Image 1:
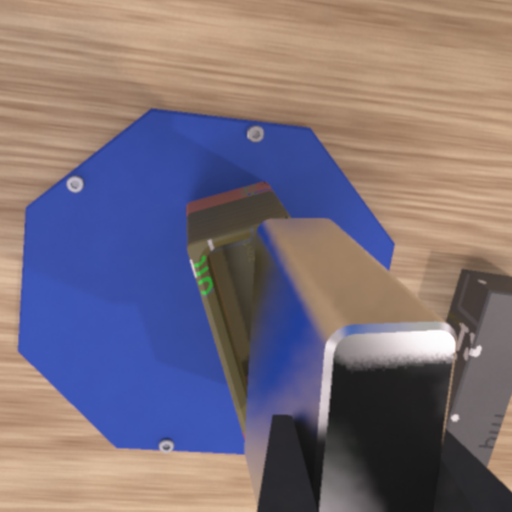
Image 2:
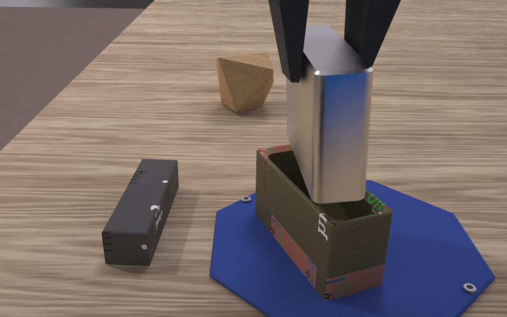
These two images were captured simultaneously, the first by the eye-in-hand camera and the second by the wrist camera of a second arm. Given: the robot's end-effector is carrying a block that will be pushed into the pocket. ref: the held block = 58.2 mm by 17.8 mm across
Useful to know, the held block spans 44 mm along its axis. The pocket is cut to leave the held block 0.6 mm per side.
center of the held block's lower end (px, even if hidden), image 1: (288, 343)
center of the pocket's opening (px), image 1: (272, 352)
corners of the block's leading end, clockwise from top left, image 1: (259, 221), (334, 220), (314, 452), (246, 457)
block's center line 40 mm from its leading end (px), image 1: (362, 498)
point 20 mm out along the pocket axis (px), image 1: (289, 409)
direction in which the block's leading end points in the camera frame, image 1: [-0.13, -0.20, 0.97]
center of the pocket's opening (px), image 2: (317, 176)
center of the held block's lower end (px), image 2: (321, 162)
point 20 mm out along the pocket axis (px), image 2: (321, 129)
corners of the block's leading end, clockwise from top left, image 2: (287, 133), (326, 130), (364, 200), (314, 204)
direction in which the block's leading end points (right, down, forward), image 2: [0.04, 0.89, 0.45]
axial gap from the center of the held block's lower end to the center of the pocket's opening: 10.4 mm
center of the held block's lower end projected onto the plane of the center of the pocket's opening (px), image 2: (319, 187)
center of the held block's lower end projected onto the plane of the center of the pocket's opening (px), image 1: (279, 319)
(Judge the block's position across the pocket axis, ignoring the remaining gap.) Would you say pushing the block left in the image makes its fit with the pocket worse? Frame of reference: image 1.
No
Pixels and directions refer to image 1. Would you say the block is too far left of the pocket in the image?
No
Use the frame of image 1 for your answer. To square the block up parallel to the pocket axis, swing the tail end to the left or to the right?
left
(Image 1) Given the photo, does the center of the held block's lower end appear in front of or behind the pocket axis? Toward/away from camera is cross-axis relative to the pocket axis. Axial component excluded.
in front
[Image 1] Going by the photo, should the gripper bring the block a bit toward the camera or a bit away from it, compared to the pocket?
A bit away from the camera, 8.0 mm.
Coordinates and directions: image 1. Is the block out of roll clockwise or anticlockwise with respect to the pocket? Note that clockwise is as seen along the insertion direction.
clockwise
